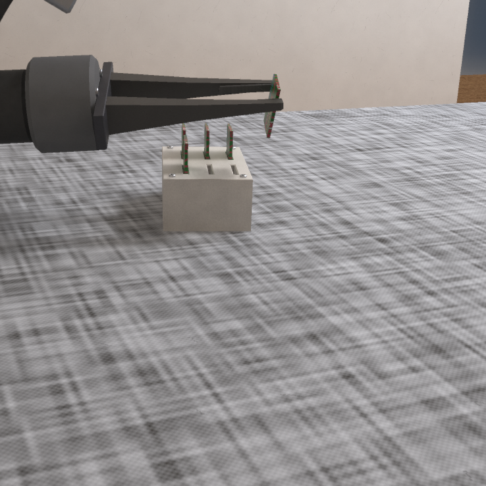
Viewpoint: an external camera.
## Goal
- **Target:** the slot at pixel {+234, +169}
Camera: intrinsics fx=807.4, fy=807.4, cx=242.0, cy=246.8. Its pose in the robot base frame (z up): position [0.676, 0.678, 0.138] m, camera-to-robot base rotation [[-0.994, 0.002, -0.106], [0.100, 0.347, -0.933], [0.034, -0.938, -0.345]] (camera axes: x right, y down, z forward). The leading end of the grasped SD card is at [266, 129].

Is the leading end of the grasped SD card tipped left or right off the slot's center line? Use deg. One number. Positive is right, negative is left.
-9

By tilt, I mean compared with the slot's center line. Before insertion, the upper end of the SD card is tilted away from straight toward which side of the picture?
Right

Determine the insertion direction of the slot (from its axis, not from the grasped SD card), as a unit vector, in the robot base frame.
[0.00, 0.00, -1.00]

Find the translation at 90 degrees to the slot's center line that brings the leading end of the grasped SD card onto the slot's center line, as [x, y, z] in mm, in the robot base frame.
[19.0, -4.8, 0.0]

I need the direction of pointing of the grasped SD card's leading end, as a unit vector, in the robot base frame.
[0.13, -0.24, -0.96]

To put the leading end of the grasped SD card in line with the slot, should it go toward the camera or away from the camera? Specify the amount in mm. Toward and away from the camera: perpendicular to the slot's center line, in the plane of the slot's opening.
Unclear from this view: somewhere between 2 mm toward and 9 mm away. I'd look again from closer, or from another side.

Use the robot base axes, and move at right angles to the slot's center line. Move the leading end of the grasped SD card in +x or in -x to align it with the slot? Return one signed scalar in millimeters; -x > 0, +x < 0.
-19

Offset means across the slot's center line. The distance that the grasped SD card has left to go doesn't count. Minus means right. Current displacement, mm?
-19 mm

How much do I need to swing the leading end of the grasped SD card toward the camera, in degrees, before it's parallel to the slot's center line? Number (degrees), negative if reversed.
13

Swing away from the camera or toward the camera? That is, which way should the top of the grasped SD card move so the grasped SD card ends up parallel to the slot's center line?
Away

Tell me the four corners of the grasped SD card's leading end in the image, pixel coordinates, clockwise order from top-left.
[263, 120], [266, 121], [270, 138], [266, 137]

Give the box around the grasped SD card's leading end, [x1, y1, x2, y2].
[263, 120, 270, 138]

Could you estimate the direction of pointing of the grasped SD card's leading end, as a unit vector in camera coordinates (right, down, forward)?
[-0.18, 0.82, 0.54]

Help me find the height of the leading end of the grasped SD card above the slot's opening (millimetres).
27

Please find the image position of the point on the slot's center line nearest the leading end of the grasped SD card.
[235, 127]

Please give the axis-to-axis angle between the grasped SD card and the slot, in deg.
16
